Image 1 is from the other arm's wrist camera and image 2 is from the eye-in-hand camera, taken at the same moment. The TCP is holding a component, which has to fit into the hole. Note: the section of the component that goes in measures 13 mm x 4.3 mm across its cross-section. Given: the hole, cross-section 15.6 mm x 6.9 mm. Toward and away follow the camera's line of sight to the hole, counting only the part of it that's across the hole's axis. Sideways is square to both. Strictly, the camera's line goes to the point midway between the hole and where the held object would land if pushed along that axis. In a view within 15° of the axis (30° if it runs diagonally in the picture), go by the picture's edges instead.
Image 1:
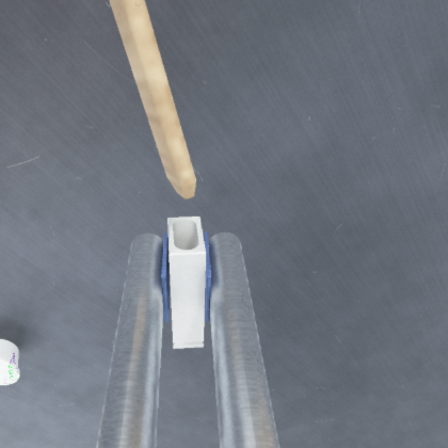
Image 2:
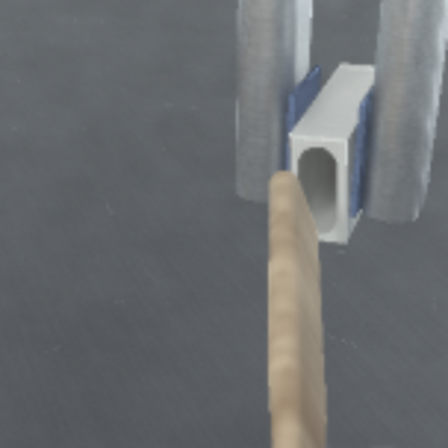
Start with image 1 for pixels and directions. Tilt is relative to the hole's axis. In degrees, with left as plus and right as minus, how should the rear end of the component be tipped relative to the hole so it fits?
-16°
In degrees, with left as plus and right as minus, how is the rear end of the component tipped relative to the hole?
+16°
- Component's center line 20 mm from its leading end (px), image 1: (159, 110)
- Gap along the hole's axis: 16.2 mm
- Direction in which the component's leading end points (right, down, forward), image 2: [-0.01, -0.73, 0.68]
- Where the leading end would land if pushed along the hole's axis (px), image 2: (318, 154)
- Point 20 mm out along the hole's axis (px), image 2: (286, 243)
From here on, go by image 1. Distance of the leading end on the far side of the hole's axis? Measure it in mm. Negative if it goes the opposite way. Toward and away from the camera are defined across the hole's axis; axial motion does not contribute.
-6.6
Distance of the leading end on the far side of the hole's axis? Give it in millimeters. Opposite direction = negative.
-6.6
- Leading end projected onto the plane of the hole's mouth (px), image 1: (186, 247)
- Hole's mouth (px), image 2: (317, 191)
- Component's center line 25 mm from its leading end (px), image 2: (295, 291)
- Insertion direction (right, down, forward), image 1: [0.01, 0.79, 0.61]
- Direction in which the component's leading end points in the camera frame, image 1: [0.28, 0.83, 0.48]
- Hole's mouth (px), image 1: (185, 233)
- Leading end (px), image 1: (185, 193)
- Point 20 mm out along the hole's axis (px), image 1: (184, 167)
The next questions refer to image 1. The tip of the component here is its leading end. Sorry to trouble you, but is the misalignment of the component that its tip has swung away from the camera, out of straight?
No
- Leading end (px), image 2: (293, 193)
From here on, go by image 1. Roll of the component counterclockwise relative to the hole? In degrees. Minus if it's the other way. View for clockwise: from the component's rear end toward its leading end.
18
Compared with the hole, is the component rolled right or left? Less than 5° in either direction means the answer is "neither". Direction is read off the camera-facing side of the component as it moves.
Right
